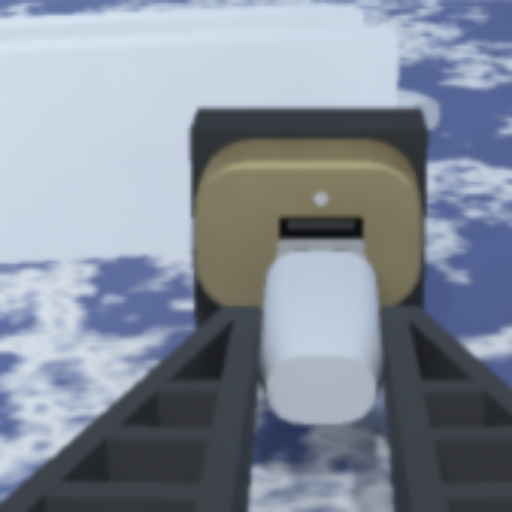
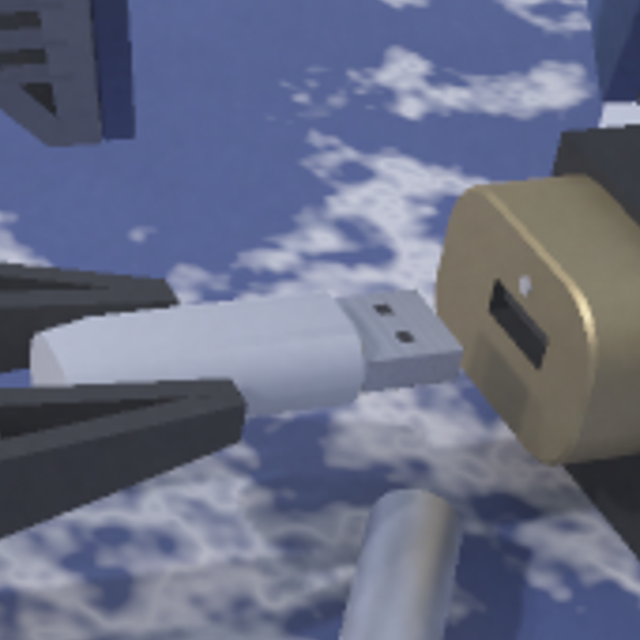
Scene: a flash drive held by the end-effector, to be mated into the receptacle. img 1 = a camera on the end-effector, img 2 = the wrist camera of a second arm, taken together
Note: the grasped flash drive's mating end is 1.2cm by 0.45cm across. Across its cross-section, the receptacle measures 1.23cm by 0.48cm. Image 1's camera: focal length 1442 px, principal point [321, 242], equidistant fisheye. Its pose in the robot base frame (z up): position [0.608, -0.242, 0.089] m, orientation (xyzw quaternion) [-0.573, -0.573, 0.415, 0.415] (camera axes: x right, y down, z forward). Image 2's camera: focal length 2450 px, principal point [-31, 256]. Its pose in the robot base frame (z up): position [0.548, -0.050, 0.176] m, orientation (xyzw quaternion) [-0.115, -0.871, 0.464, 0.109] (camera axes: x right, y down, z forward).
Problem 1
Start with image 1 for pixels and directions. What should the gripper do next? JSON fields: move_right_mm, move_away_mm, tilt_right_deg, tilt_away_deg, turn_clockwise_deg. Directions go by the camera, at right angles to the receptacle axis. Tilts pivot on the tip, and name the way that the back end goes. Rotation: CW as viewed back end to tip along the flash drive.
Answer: {"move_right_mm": 0.0, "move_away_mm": 0.0, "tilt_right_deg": 0, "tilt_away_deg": 0, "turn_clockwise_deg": 0}
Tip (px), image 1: [321, 254]
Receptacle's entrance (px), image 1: [321, 232]
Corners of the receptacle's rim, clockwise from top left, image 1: [278, 216], [363, 216], [363, 248], [279, 248]
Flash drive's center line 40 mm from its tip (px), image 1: [321, 369]
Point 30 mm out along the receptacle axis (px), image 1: [321, 305]
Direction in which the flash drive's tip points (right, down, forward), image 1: [0.00, -0.31, 0.95]
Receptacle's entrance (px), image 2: [517, 324]
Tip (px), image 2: [436, 334]
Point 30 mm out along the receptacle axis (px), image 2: [272, 354]
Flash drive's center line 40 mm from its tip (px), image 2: [98, 376]
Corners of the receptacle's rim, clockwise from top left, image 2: [496, 276], [548, 338], [539, 373], [487, 311]
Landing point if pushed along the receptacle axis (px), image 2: [517, 324]
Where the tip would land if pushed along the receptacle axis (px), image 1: [321, 232]
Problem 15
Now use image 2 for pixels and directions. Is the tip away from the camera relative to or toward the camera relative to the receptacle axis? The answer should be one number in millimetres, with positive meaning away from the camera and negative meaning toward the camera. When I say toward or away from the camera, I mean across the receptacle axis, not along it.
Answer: 0.0
